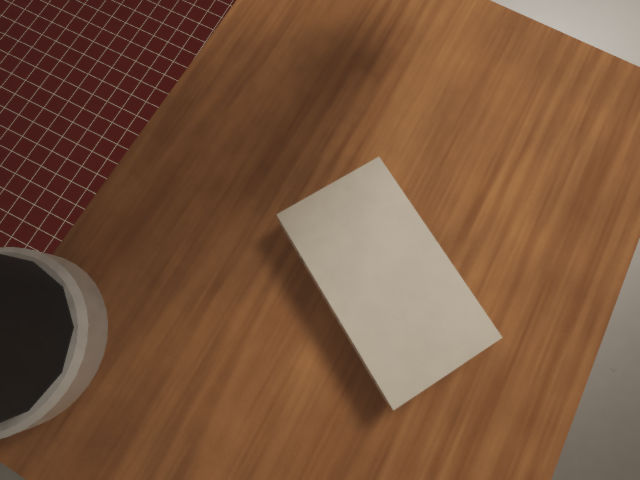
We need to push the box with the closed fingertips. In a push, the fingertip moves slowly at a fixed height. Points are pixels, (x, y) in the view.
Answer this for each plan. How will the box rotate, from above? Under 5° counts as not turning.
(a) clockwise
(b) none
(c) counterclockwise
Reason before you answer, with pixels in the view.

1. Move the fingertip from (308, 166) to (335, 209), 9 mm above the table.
Center of mass: (381, 276)
Looking along the push, its line passes 1 mm right of the center of mass.
That leaves almost no lever to turn it.
Answer: b
